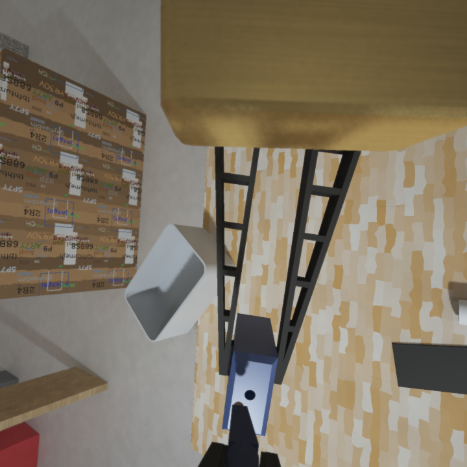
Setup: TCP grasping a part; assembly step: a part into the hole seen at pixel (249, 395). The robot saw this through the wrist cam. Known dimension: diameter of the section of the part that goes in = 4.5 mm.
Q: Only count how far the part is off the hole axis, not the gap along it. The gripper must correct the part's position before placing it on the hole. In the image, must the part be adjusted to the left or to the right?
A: To the right
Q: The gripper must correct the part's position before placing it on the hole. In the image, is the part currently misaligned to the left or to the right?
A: To the left
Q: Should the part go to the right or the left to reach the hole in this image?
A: The right
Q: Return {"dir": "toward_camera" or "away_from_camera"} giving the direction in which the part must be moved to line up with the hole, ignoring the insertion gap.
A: {"dir": "away_from_camera"}
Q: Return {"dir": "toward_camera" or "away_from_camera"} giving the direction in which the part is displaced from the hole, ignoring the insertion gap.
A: {"dir": "toward_camera"}
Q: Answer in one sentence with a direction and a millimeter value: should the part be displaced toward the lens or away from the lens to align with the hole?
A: It should be displaced 1.6 mm away from the lens.
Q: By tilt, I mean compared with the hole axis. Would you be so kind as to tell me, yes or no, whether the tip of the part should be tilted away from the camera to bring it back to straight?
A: No
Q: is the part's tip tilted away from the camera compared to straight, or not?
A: yes
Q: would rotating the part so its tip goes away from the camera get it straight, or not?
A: no
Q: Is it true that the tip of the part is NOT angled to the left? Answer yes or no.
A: no
